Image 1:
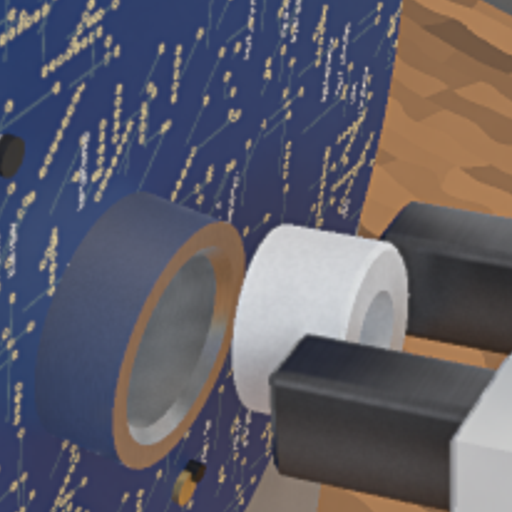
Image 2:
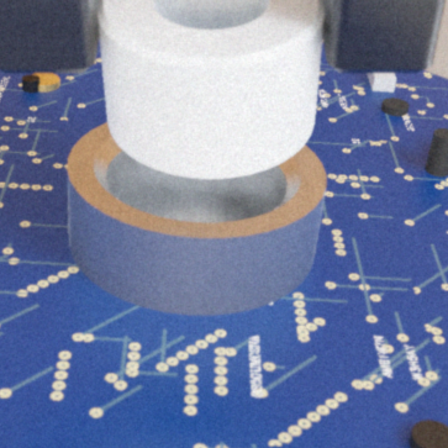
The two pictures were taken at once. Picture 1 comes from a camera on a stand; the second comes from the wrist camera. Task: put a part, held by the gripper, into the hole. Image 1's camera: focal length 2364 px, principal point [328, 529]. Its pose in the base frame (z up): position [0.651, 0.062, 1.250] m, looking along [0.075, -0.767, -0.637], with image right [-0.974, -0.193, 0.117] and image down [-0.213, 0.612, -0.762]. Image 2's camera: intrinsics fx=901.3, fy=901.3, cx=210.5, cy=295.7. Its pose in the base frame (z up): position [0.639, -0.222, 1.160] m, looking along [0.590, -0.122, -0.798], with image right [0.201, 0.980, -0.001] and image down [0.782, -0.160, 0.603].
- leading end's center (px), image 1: [271, 318]
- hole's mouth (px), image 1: [181, 346]
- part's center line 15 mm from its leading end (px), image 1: [362, 335]
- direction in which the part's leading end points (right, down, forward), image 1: [-0.92, -0.21, 0.33]
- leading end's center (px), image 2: [211, 113]
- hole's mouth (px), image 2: [197, 166]
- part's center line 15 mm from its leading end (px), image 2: [211, 15]
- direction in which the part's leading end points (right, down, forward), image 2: [0.00, 0.69, 0.72]
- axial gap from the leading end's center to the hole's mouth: 15.4 mm
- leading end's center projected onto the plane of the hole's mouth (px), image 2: [203, 207]
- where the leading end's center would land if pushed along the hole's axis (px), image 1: [184, 283]

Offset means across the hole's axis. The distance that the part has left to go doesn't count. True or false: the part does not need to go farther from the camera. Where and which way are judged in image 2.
False

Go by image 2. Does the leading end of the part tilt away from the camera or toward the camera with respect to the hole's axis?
away

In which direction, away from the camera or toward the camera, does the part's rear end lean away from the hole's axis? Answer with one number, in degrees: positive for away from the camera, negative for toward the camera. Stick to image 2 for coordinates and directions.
-9

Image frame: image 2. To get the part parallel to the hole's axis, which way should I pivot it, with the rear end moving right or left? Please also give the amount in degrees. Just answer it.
right, 4°

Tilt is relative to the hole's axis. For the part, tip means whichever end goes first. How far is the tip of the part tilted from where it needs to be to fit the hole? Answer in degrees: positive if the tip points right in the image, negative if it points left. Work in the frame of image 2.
+4°
